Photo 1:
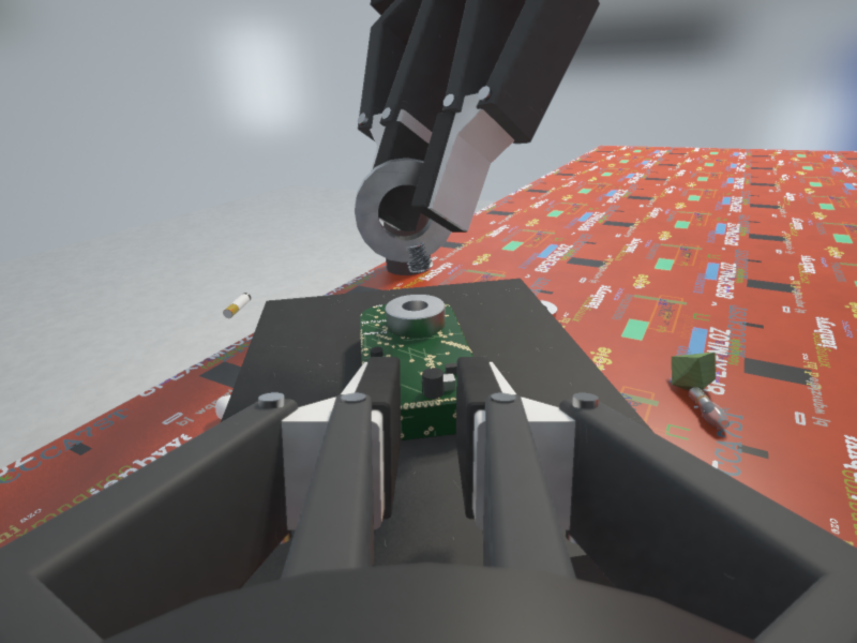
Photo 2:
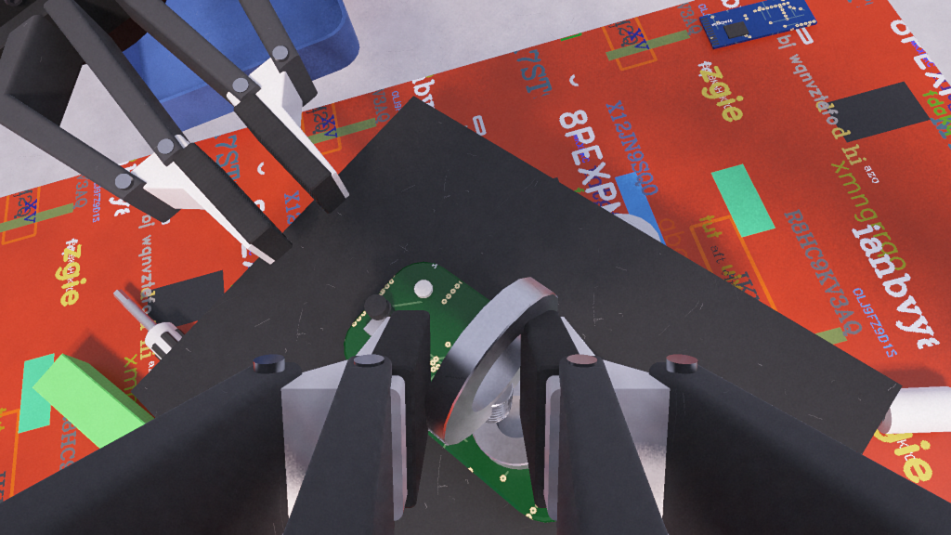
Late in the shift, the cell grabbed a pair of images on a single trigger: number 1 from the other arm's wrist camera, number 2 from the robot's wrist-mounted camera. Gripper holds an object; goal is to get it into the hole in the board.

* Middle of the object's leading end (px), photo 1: [421, 267]
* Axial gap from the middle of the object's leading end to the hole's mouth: 18 mm

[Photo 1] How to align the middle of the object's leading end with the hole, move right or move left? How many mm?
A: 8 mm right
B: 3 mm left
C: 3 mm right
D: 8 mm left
B

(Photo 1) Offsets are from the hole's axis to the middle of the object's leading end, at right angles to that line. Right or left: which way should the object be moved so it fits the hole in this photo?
left
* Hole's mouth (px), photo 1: [415, 305]
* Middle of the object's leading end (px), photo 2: [490, 404]

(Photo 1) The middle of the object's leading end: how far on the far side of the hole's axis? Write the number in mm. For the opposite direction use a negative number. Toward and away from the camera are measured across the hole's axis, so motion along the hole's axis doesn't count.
-3

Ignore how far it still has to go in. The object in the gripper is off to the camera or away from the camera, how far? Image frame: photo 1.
To the camera, 3 mm.
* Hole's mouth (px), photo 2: [516, 416]
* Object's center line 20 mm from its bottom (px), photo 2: [492, 369]
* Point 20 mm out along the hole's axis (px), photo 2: [509, 400]
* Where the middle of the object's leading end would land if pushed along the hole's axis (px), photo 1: [423, 308]
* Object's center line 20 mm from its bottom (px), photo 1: [407, 220]
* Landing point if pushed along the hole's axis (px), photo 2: [498, 417]
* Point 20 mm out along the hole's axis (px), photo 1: [412, 260]

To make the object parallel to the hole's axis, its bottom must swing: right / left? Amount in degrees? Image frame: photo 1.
12° left
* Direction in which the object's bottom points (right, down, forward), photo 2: [0.00, 0.56, 0.83]

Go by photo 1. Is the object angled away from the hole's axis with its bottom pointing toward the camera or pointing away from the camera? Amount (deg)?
1° away
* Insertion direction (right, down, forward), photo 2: [0.14, 0.40, 0.90]

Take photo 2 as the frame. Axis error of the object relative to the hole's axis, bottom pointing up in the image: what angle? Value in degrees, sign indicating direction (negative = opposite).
-10

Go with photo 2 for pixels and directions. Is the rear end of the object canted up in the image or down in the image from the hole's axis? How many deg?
10° up

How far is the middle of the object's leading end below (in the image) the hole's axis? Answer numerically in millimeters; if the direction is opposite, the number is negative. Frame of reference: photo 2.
0
